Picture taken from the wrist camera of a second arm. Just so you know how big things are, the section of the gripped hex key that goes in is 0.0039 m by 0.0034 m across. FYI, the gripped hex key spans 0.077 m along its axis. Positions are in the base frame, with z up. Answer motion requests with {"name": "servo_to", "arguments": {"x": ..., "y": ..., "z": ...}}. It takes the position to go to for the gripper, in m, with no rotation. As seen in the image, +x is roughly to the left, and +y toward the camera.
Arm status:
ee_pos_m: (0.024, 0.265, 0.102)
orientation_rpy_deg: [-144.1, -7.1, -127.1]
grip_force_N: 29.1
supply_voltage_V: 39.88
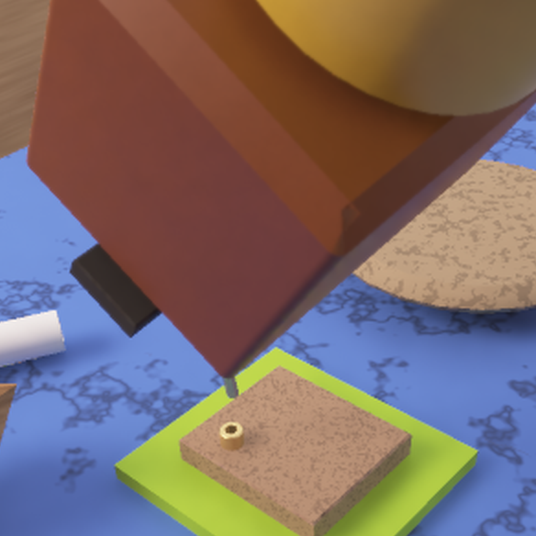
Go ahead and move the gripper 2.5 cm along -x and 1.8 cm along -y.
{"name": "servo_to", "arguments": {"x": -0.001, "y": 0.247, "z": 0.102}}

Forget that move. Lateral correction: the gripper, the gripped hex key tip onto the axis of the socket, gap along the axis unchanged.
{"name": "servo_to", "arguments": {"x": 0.025, "y": 0.266, "z": 0.102}}
